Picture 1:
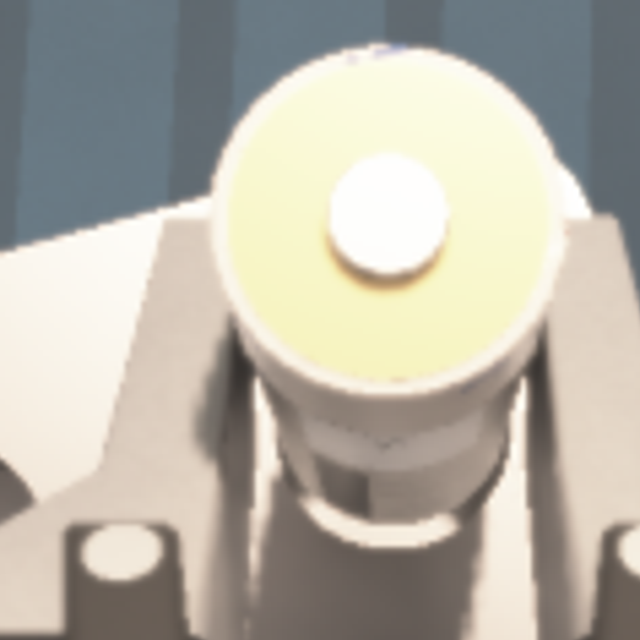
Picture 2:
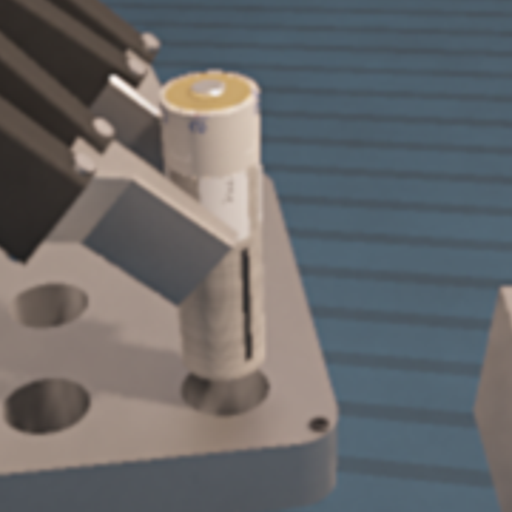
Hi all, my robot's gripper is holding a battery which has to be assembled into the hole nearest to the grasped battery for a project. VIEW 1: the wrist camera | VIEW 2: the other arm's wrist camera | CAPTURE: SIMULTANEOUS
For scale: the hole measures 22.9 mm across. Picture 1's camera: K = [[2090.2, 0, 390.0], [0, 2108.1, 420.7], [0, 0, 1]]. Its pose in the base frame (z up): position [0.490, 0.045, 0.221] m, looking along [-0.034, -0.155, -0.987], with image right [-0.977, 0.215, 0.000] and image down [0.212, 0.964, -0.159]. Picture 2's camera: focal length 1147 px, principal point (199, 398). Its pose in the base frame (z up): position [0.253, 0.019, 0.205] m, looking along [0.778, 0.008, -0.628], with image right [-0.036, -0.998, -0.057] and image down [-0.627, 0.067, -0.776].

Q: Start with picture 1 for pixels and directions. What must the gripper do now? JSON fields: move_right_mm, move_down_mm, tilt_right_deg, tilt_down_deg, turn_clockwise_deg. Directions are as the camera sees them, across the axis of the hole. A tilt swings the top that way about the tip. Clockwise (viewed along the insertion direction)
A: {"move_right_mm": 0.1, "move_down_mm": -0.1, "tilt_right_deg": 0, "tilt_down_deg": 0, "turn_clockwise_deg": 0}
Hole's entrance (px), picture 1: (393, 428)
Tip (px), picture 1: (392, 411)
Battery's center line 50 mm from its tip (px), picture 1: (389, 293)
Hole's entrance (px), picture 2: (225, 387)
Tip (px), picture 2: (223, 355)
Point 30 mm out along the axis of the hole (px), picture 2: (219, 290)
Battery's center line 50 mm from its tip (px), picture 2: (212, 176)
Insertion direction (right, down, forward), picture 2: [0.06, 0.78, 0.63]
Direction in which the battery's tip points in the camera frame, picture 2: [0.06, 0.78, 0.62]
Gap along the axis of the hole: 0.0103 m
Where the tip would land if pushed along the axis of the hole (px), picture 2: (224, 387)
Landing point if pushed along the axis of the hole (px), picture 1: (392, 429)
